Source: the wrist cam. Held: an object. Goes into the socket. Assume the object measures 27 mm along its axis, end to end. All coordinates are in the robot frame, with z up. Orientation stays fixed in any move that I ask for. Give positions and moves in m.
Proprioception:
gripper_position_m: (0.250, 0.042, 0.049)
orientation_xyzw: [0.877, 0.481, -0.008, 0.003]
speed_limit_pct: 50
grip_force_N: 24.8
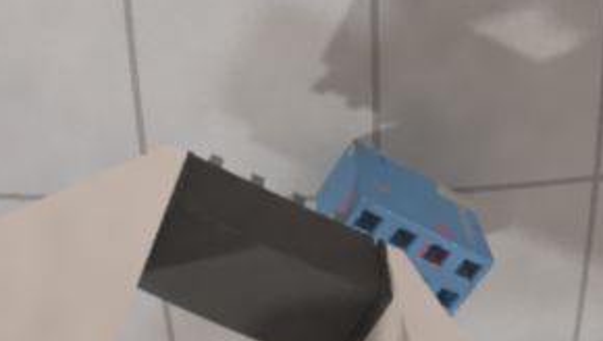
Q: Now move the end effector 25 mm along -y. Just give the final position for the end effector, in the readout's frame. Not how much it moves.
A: (0.250, 0.017, 0.049)
